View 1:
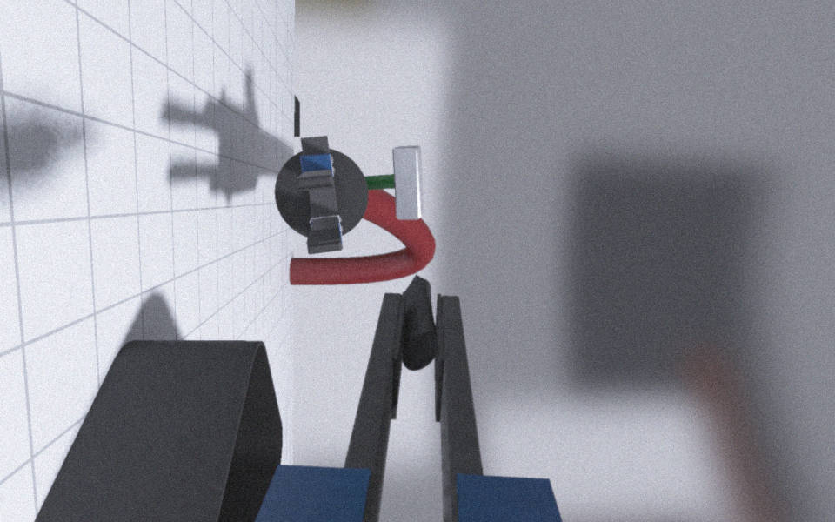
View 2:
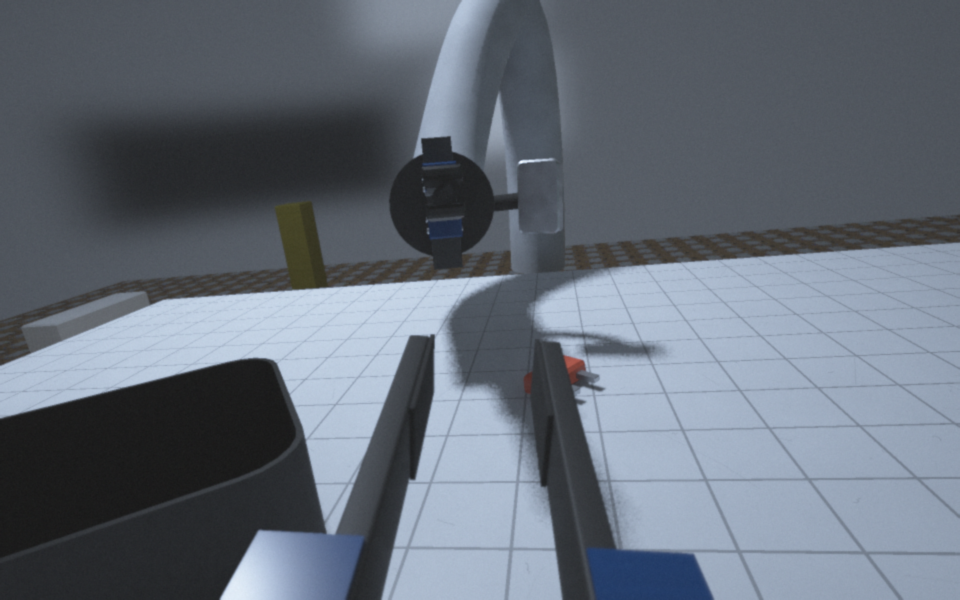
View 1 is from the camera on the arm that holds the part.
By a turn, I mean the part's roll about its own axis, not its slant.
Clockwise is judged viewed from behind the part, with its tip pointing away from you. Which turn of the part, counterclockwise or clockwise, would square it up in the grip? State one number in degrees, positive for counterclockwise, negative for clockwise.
29.2

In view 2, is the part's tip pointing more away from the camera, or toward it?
toward

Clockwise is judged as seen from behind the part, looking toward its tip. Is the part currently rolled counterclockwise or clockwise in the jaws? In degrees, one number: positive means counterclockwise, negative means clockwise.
-29.2

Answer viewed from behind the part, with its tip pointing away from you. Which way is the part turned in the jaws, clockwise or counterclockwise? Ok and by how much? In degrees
clockwise, 29.2 degrees
